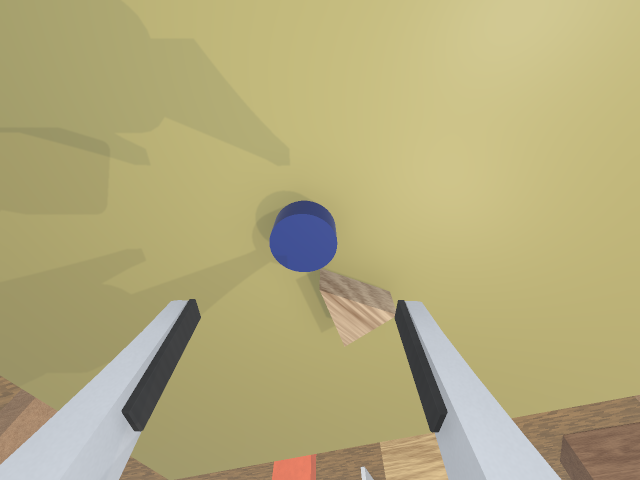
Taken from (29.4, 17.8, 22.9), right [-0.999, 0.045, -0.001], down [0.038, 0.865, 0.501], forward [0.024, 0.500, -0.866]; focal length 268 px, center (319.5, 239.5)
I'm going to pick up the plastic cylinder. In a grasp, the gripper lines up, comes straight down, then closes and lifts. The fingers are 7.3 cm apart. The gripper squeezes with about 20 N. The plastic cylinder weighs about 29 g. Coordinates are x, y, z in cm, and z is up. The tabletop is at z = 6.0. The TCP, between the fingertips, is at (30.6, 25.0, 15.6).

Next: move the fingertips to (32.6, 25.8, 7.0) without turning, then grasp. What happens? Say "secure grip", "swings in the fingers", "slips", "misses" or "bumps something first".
bumps something first
